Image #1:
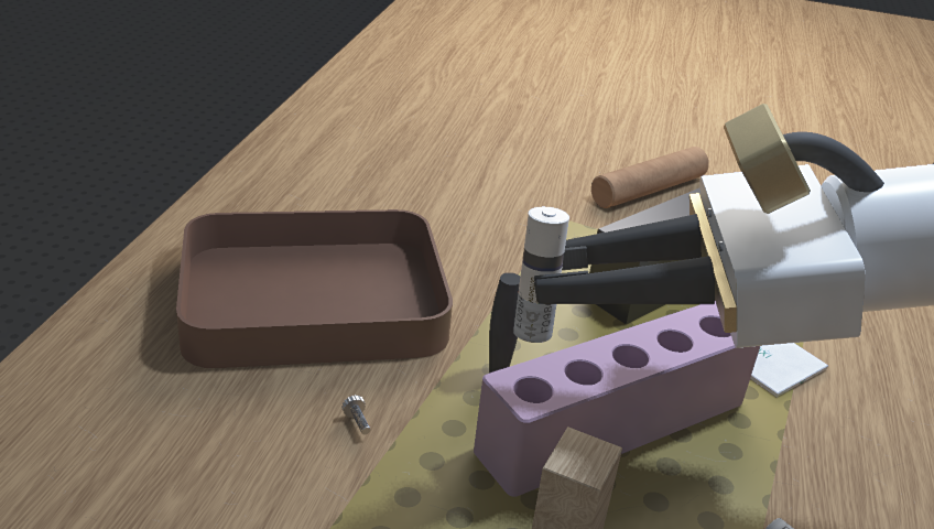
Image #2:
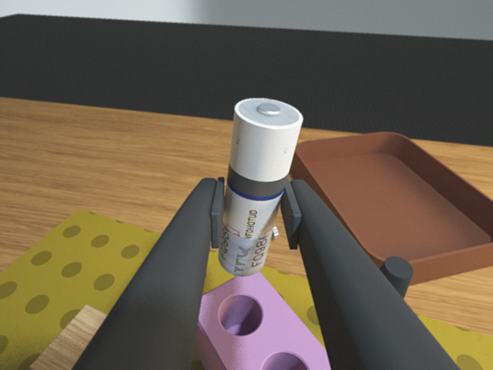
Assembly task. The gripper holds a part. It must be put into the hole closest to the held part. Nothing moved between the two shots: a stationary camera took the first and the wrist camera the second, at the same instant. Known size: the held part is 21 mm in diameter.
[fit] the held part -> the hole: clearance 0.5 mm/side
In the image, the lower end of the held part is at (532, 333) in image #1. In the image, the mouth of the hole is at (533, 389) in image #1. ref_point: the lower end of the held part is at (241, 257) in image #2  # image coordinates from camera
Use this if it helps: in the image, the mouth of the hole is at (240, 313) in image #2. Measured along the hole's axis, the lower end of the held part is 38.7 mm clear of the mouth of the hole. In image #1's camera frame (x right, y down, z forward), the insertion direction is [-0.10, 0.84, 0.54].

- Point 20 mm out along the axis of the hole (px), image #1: (537, 361)
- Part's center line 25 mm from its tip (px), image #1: (538, 292)
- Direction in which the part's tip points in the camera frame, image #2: [-0.13, 0.79, 0.60]
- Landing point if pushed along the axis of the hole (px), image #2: (240, 304)
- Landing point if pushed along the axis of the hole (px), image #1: (524, 388)

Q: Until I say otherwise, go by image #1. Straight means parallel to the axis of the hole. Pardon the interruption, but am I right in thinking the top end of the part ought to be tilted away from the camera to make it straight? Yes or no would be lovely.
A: No

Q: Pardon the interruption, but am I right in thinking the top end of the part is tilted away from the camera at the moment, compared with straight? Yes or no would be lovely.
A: Yes

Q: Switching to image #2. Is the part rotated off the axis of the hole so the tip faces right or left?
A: Left
